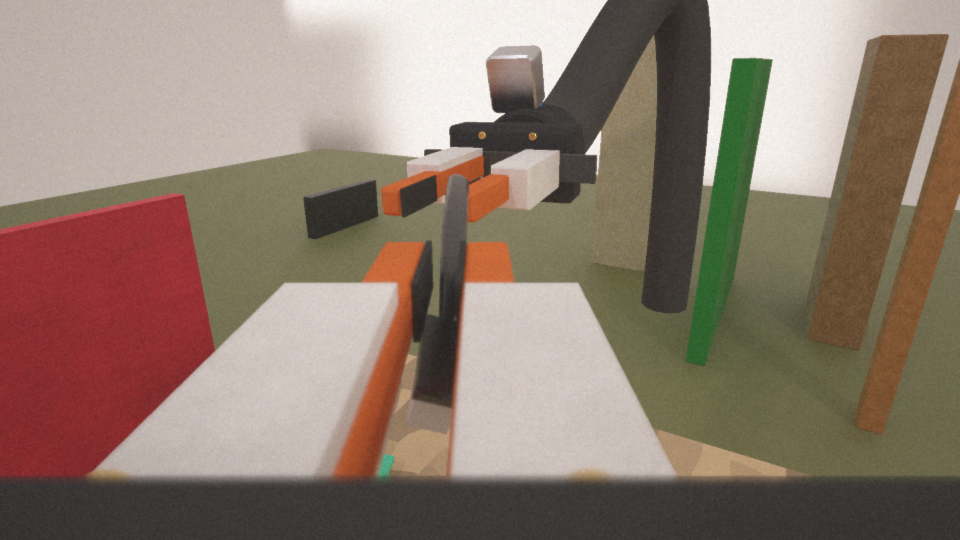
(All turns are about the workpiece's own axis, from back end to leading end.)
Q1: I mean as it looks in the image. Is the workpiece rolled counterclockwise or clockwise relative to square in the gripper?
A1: clockwise
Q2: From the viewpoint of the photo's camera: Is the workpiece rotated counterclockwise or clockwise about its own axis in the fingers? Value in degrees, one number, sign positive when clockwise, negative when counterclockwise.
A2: 18
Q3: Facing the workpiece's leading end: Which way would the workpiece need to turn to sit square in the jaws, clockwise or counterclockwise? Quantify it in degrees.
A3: 18° clockwise
